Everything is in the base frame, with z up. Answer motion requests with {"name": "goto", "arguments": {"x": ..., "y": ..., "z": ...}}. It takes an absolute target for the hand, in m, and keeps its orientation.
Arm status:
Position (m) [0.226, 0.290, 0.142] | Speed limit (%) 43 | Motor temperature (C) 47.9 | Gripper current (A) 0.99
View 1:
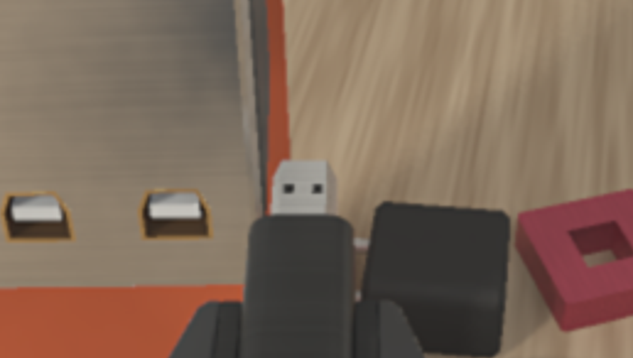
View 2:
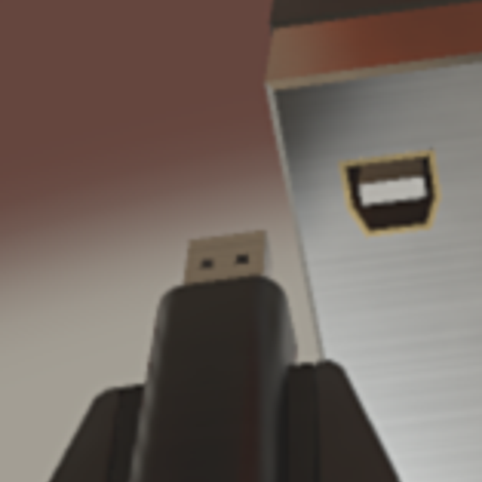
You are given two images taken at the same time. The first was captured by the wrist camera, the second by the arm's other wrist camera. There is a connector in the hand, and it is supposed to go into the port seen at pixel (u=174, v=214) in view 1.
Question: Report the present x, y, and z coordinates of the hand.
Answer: [0.226, 0.290, 0.142]
